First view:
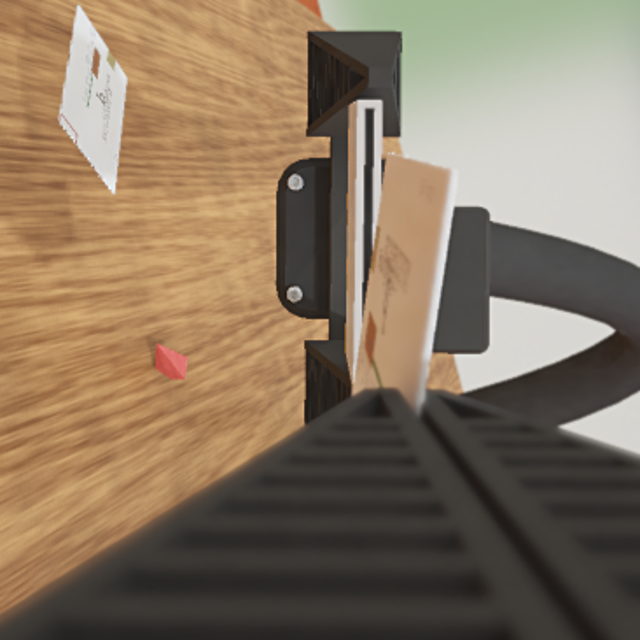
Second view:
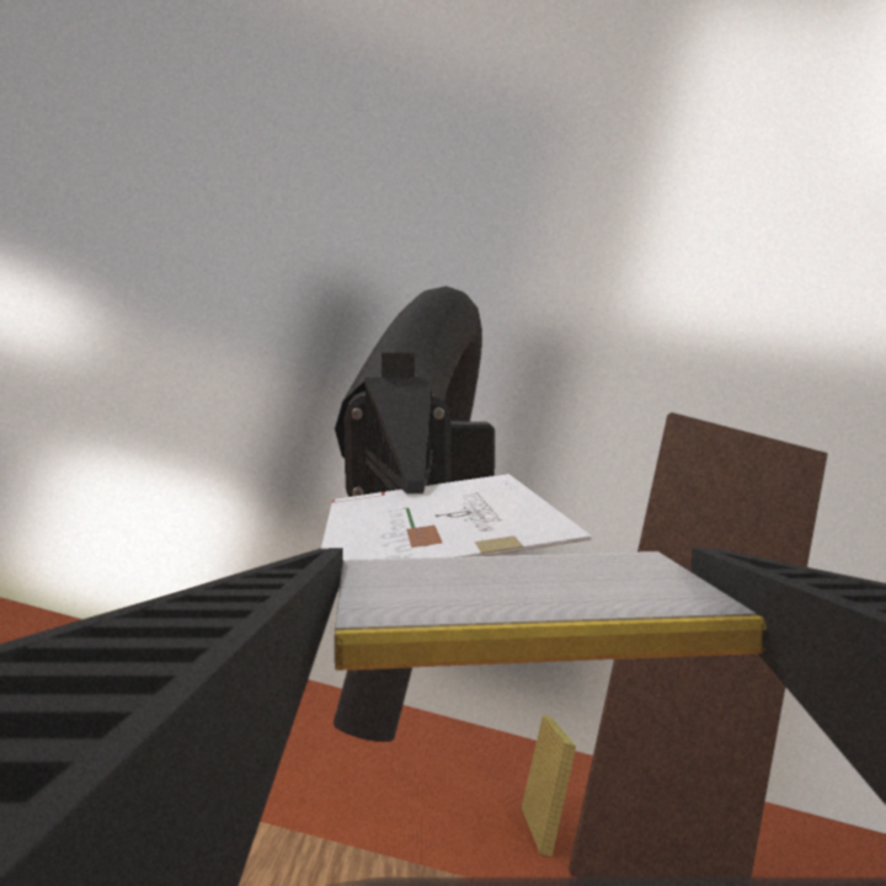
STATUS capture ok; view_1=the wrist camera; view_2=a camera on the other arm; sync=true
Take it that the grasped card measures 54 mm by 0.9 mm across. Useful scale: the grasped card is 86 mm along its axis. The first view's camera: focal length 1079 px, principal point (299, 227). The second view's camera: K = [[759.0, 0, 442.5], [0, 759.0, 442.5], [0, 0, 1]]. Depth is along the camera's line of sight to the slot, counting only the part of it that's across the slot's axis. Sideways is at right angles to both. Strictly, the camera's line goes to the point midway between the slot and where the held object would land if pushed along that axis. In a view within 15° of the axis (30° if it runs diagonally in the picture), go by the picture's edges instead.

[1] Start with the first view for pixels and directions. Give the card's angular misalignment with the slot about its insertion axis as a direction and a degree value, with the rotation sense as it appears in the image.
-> clockwise 7 deg
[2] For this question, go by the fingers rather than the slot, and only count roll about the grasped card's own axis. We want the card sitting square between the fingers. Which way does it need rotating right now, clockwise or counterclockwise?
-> It needs rotating counterclockwise, by 7°.
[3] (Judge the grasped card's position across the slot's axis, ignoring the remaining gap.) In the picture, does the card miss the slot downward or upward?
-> It misses downward in the picture.
